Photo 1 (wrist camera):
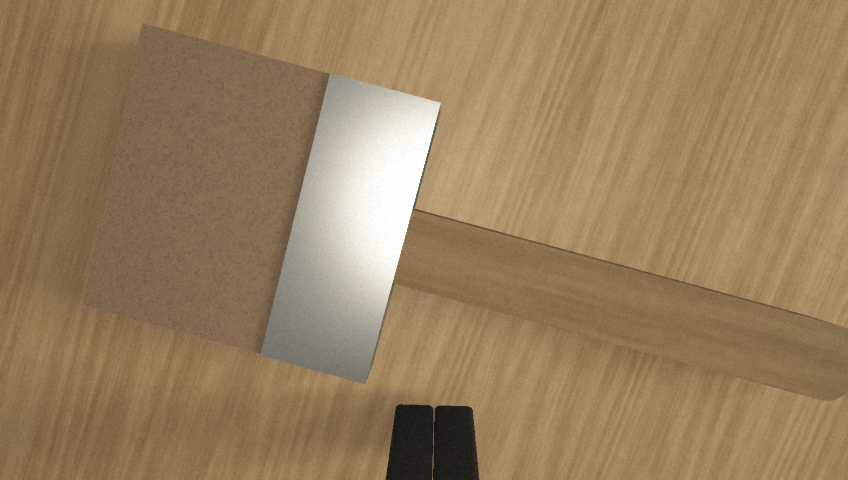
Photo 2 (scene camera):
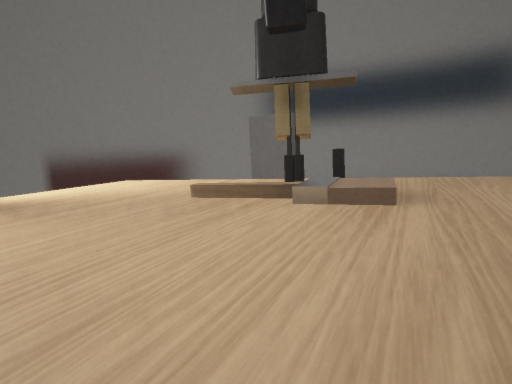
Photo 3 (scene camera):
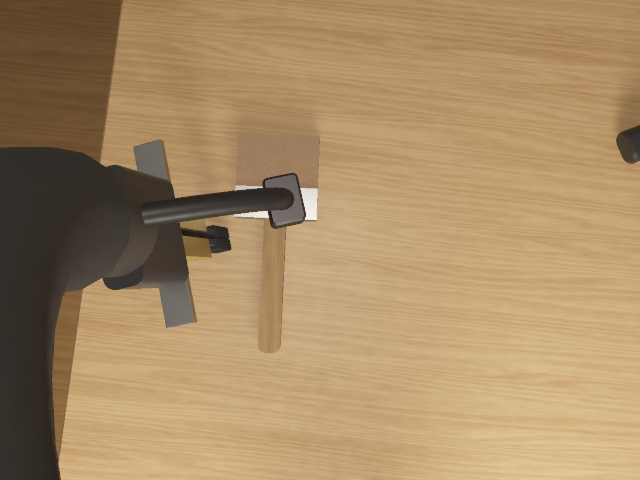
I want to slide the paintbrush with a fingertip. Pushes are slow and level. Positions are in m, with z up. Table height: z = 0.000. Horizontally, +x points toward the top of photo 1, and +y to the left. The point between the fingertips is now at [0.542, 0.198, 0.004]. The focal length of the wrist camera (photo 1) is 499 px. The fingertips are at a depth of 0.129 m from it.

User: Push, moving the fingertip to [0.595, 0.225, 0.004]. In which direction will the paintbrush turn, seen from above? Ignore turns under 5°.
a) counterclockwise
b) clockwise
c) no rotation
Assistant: b

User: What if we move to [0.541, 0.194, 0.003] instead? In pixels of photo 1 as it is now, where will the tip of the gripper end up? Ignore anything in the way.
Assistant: [448, 431]
